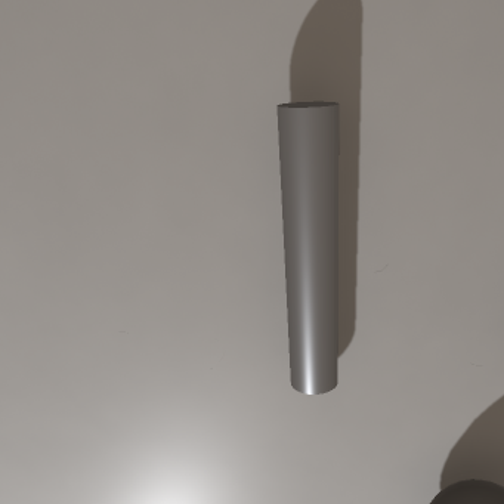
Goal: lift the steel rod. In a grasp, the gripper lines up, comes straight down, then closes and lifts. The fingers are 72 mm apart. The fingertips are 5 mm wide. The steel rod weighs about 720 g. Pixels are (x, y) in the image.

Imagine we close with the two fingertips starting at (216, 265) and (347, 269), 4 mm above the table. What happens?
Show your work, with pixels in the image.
Way in: clear.
The fingers overlap it by 25 mm from their tips.
Width at the pads: 28 mm
Once gripped, the pads press on it head-on.
Weight: about 720 g
Center of mass: (311, 261), 7 mm horizontally from the middle of where it's gripped
The pads can hold that.
Answer: It's held firmly, and lifts cleanly.
